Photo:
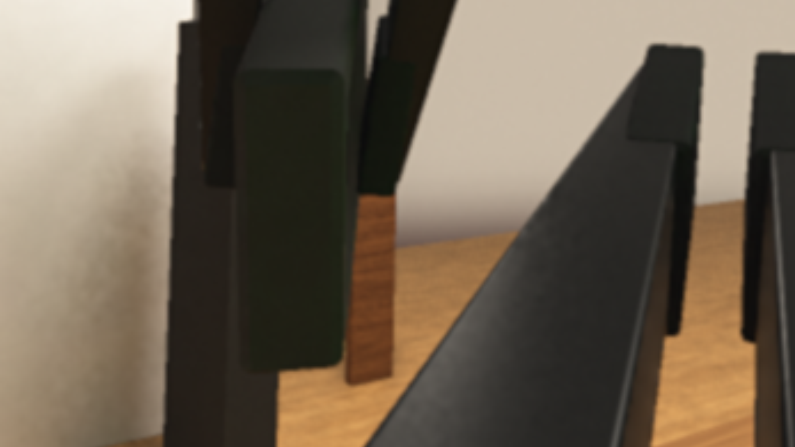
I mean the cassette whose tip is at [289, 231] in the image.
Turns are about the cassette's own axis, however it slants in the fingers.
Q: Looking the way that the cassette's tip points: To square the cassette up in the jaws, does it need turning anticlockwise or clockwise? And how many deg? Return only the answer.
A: 8° anticlockwise
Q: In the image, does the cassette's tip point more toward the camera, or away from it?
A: toward
